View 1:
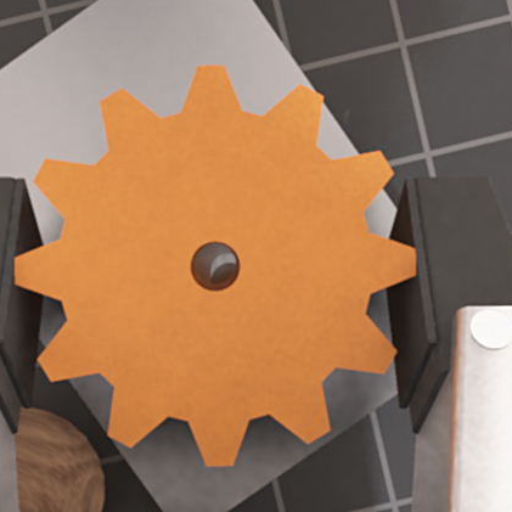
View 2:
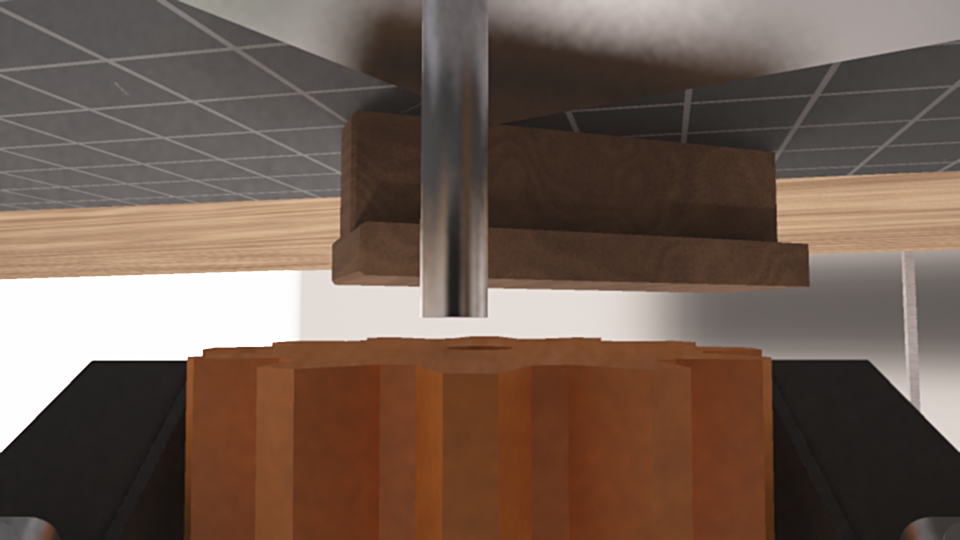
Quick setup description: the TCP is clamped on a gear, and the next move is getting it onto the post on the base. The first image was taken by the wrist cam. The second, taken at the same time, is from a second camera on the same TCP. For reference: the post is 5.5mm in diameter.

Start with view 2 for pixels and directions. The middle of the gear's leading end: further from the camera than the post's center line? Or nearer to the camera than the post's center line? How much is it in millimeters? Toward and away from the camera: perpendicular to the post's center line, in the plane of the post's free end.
Further, 2.7 mm

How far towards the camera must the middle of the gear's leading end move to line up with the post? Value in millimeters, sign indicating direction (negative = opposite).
+2.7

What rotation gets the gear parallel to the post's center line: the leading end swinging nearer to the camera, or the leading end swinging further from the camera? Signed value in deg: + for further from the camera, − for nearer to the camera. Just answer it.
+2

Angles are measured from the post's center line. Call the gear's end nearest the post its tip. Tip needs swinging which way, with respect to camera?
Away from the camera.

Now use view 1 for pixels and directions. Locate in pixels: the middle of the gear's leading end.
[215, 263]

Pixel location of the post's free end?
[230, 281]

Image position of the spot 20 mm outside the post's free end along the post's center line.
[232, 293]

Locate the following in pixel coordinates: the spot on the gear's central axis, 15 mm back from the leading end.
[215, 265]

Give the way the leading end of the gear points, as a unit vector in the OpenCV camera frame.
[0.00, -0.02, 1.00]

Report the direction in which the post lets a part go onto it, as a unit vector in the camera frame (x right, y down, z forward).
[0.00, -0.05, 1.00]

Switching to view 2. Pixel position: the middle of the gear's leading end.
[479, 348]

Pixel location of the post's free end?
[454, 317]

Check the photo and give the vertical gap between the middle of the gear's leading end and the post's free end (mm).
2.5 mm

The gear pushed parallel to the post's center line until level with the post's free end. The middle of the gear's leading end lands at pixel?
[480, 318]

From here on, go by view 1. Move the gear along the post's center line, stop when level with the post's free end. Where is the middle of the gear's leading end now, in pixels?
[215, 262]

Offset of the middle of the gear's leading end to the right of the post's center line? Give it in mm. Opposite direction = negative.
-2.1

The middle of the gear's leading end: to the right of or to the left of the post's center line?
Left
